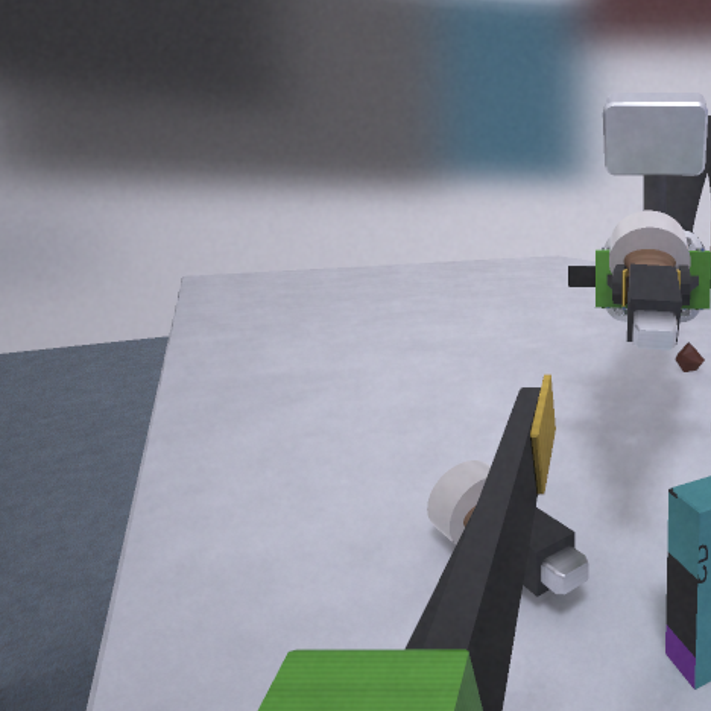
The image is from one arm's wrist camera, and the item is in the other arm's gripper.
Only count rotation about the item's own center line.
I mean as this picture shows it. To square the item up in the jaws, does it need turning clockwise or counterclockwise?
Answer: Counterclockwise
